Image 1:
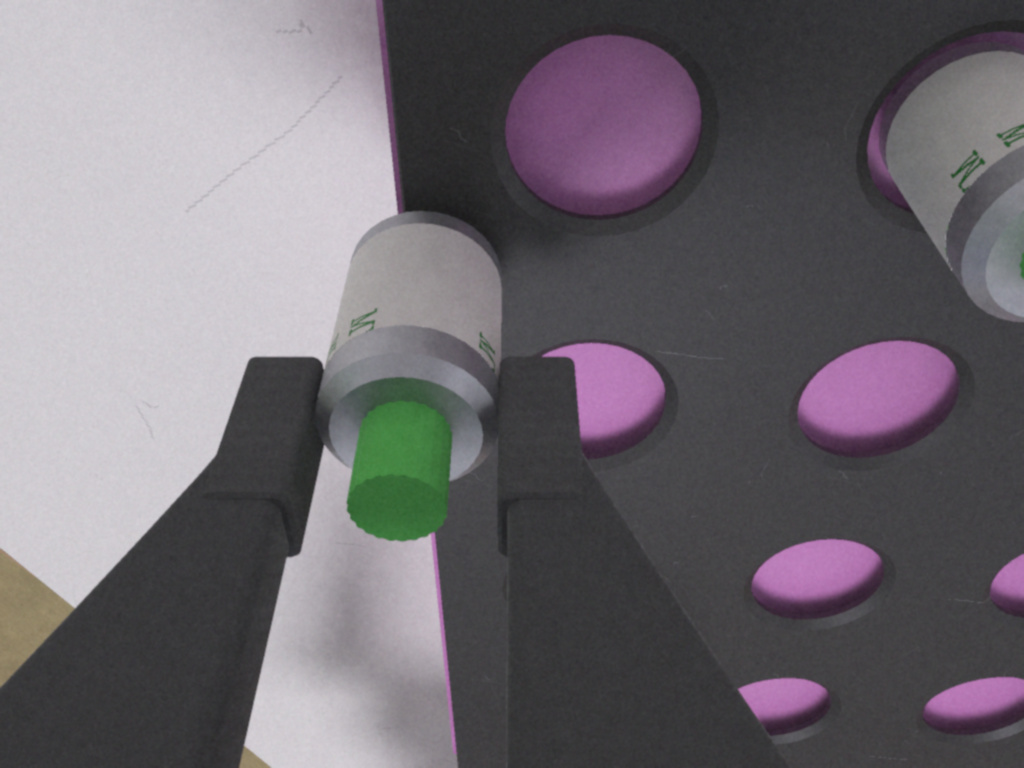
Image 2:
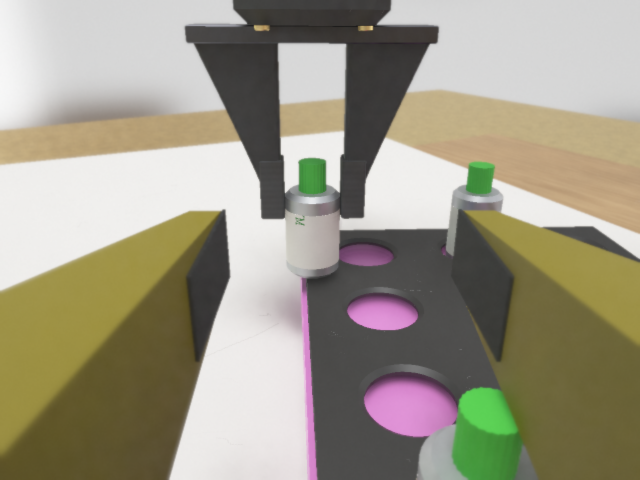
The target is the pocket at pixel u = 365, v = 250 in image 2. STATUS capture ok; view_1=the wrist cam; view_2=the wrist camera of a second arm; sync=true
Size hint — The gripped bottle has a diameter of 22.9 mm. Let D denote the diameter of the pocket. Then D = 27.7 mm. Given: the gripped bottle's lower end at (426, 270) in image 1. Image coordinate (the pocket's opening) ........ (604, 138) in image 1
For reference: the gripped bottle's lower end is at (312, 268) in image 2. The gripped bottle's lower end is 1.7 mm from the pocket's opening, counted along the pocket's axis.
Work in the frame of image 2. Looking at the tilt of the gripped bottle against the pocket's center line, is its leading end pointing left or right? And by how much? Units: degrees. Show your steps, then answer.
Leading end at (312, 268)
30 mm back along its center line: (312, 204)
If it were straight, that would be at (312, 204)
The difference has a component of 0.0 px right
At about 2.4 px/mm, that's 0.0 / 2.4 = 0.0 mm
Its back end leans asin(0.0 / 30) = 0° that way
=> 0°
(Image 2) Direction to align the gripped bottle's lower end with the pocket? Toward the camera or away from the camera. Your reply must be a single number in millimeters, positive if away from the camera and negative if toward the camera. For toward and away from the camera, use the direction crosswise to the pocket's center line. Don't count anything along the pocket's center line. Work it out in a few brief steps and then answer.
Image 2: leading end at (312, 268), pocket at (365, 250)
Image 1: leading end at (426, 270), pocket at (604, 138)
Let g be the gap along the axis, d the offset away from image 2's camera, and s the offset to the right in image 2
s ≈ -23.9 mm
In image 2 it looks -8.7 mm out along the axis: 0.91 g + 0.42 d + 0.02 s = -8.7
In image 1 it looks 13.9 mm out along the axis: 0.44 g - 0.85 d + 0.27 s = 13.9
Solving: g = 1.6 mm, d = -23.1 mm
=> 23.1
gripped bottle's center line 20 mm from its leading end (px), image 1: (416, 352)
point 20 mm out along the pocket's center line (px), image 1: (616, 212)
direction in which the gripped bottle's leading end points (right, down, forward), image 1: [0.00, -0.65, 0.76]
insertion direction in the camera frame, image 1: [0.00, -0.65, 0.76]
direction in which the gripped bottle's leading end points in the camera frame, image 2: [0.00, 0.91, 0.41]
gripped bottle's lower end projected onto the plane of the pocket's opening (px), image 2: (312, 271)
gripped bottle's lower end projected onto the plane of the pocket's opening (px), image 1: (427, 264)
